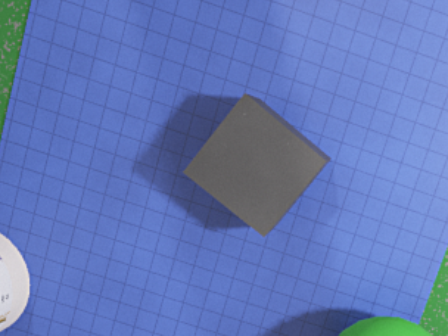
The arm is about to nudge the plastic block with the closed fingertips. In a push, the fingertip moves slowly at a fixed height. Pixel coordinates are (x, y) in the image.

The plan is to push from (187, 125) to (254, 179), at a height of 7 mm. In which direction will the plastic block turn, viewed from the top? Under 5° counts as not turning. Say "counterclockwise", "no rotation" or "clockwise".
counterclockwise
